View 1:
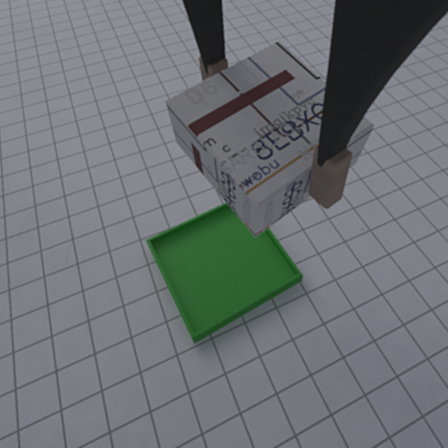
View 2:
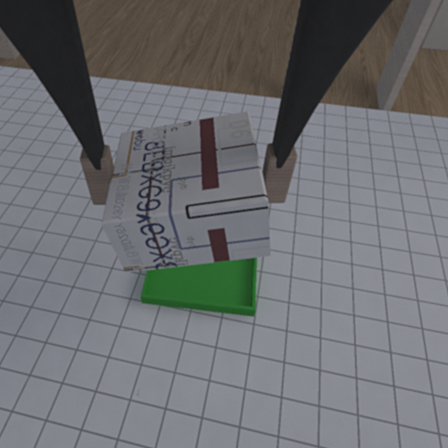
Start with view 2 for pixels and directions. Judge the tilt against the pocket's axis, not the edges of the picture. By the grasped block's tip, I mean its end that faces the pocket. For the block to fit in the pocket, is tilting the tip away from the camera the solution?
Yes
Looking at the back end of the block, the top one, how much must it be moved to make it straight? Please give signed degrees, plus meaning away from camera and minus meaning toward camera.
-3°
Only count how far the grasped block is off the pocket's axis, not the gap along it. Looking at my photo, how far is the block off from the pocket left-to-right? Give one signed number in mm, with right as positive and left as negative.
-4.4 mm
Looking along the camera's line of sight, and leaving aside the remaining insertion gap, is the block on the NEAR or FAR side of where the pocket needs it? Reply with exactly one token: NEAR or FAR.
NEAR
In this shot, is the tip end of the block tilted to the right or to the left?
It's tilted to the right.
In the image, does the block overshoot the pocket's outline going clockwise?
No.
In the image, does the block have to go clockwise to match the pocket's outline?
Yes.
